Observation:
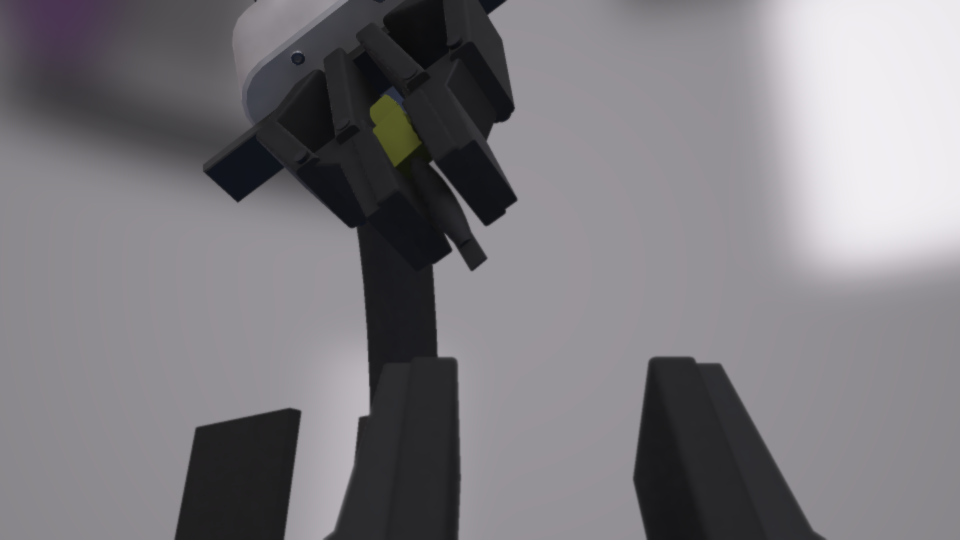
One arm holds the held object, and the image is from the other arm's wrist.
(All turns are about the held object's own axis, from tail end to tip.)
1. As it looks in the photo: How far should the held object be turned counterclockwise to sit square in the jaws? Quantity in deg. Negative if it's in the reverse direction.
-8

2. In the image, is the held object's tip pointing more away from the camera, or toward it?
Toward

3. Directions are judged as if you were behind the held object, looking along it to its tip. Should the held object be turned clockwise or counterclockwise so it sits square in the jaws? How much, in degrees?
8° counterclockwise
